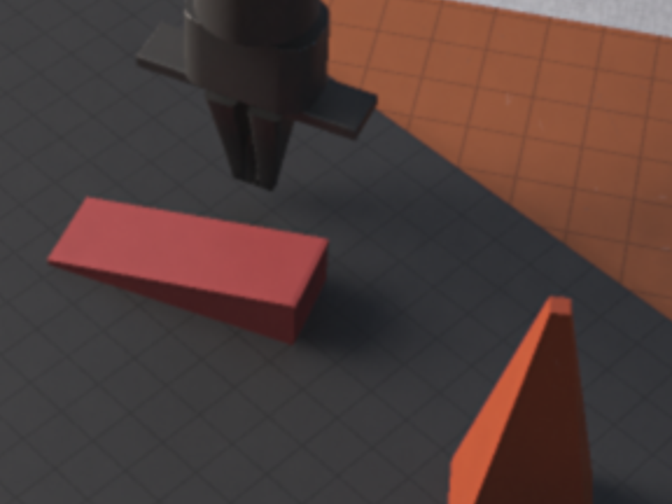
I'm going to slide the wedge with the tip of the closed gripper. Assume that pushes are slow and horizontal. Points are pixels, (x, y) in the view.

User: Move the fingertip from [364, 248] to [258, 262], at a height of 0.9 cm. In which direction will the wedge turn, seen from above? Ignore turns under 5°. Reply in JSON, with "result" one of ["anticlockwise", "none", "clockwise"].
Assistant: {"result": "clockwise"}
